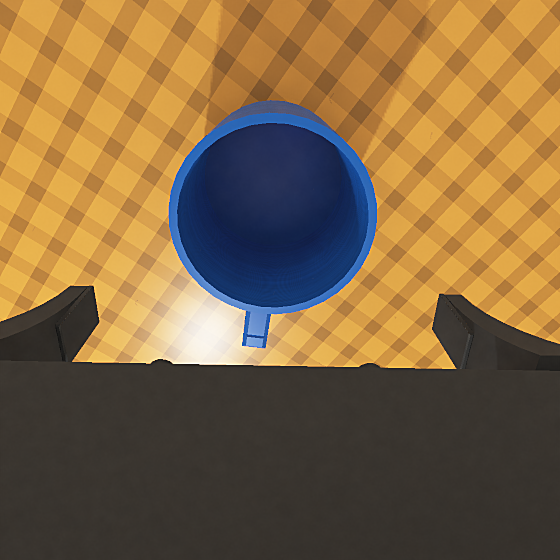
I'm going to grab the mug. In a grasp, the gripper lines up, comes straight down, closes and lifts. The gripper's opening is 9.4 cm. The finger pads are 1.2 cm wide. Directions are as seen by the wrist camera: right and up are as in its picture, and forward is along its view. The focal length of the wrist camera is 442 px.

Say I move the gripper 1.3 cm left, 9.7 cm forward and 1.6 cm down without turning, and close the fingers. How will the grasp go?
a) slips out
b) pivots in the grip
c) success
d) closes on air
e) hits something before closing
c
